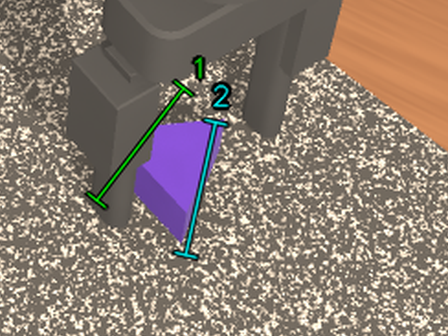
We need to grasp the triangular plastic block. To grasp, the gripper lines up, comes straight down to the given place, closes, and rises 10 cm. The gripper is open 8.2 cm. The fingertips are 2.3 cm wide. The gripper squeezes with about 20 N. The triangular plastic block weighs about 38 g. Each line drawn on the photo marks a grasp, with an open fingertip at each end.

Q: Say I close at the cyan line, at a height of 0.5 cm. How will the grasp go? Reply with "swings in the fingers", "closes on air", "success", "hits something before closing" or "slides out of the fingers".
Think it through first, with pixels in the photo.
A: Open fingertips: [185, 255] and [215, 122]
Way in: clear.
The fingers overlap it by 2.2 cm from their tips.
Width at the pads: 5.9 cm
Once gripped, the pads press on it head-on.
Weight: about 38 g
Center of mass: [171, 169], 1.4 cm horizontally from the middle of where it's gripped
The pads can hold that.
Answer: success
